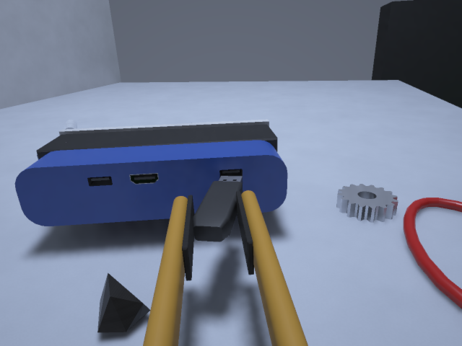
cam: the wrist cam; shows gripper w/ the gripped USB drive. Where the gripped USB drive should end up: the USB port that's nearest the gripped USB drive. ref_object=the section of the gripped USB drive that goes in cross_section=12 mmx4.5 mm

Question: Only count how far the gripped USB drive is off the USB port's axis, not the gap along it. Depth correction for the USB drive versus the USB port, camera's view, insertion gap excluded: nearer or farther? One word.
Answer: nearer

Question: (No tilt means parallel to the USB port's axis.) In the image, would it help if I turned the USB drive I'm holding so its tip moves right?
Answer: No
